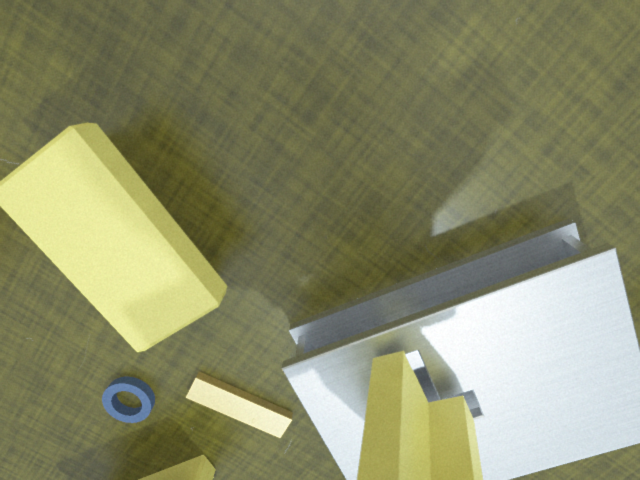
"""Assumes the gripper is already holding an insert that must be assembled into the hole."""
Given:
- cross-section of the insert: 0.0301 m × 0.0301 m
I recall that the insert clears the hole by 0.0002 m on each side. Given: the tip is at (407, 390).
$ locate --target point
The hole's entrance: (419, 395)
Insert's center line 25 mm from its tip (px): (405, 463)
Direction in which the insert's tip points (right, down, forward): [0.19, -0.41, 0.89]
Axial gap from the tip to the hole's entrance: 2.4 mm
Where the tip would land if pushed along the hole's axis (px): (406, 385)
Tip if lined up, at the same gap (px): (421, 400)
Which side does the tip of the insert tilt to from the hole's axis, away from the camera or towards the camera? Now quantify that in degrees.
Towards, 1.2 deg
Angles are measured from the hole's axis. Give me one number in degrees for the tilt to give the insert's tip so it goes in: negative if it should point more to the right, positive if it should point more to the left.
+9.7°
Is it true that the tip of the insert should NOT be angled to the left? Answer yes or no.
no
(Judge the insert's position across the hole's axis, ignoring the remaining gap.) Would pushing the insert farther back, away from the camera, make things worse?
No
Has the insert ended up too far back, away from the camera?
No
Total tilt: 9.7 deg
